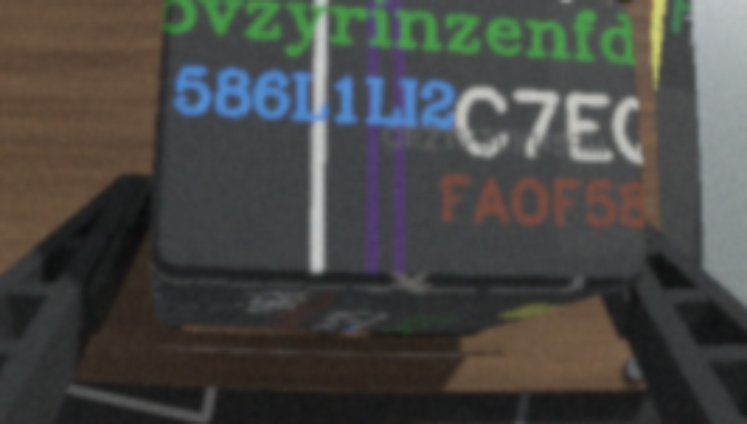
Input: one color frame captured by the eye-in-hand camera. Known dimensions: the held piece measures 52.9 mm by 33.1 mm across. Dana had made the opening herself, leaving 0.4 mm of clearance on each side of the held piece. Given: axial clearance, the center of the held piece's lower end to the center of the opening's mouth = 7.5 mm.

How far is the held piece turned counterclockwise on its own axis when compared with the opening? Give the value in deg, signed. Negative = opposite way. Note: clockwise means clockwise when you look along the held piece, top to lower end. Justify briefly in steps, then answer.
Across its lower end, its midline runs from [163, 219] to [482, 231]
Matched to the opening, that would run from [163, 217] to [482, 233]
So it's rolled about 1° counterclockwise
So: 1

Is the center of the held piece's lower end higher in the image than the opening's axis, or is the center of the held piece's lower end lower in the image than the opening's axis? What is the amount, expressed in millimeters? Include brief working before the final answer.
Lower end at [326, 226], opening at [326, 232]
Gap along the axis ≈ 7.5 mm
Pushed straight in, it lands at [326, 232]
Its miss has a component of 0.1 px up in the image
Scale that way ≈ 6.03 px/mm
Offset = 0.1 / 6.03 = 0.0 mm
So: 0.0 mm

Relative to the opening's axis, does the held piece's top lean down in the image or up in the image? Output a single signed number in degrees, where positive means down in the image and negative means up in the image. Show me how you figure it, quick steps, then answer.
Lower end at [326, 226]
50 mm back along its center line: [389, 150]
If it were straight, that would be at [321, 171]
The difference has a component of 22.6 px up in the image
At about 8.66 px/mm, that's 22.6 / 8.66 = 2.6 mm
Its top leans asin(2.6 / 50) = 3° that way, so its lower end points down in the image
So: -3

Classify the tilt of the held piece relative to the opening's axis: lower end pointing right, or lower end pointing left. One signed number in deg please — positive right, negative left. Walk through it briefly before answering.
Lower end at [326, 226]
50 mm back along its center line: [389, 150]
If it were straight, that would be at [321, 171]
The difference has a component of 68.1 px right
At about 8.81 px/mm, that's 68.1 / 8.81 = 7.7 mm
Its top leans asin(7.7 / 50) = 9° that way, so its lower end points left
So: -9

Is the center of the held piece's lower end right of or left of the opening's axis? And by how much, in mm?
0.0 mm

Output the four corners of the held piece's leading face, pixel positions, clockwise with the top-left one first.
[168, 122], [480, 138], [483, 327], [160, 318]

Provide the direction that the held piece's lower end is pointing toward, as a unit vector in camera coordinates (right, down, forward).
[-0.19, 0.29, 0.94]

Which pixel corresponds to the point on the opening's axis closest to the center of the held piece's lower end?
[326, 226]
